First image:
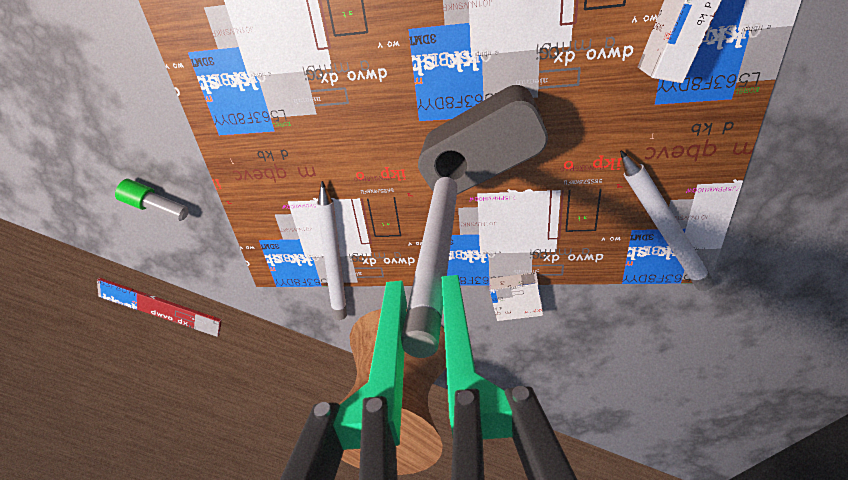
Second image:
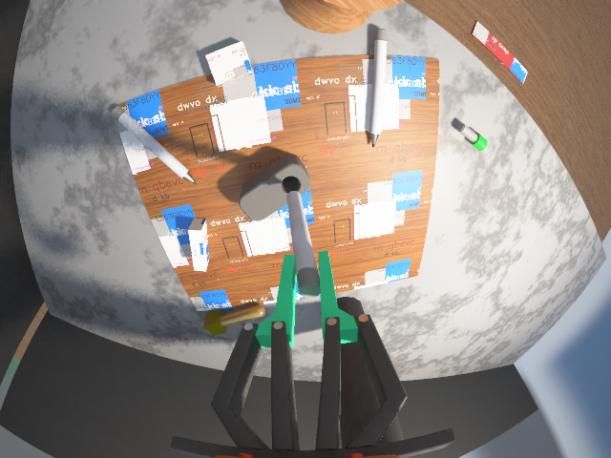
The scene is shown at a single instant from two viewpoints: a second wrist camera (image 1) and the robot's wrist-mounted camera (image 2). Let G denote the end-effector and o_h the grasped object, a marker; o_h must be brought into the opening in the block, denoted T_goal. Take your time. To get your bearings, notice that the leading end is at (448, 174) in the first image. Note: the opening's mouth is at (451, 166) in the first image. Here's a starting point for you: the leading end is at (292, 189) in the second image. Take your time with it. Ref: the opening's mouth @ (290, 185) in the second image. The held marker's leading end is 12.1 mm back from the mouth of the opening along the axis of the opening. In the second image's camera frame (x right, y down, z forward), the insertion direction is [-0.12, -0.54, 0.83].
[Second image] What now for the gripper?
It's lined up and straight, so slide it straight in.
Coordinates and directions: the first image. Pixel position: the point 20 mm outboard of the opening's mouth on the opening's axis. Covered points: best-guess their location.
(449, 179)
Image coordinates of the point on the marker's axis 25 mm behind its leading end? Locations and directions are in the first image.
(445, 192)
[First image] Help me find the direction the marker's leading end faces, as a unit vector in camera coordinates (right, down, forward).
[0.12, -0.55, 0.83]
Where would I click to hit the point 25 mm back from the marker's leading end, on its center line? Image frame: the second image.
(294, 200)
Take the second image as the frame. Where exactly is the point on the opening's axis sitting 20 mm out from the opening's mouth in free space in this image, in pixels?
(291, 193)
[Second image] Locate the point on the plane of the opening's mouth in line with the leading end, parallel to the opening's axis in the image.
(291, 184)
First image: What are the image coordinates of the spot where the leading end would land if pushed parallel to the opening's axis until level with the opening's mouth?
(449, 166)
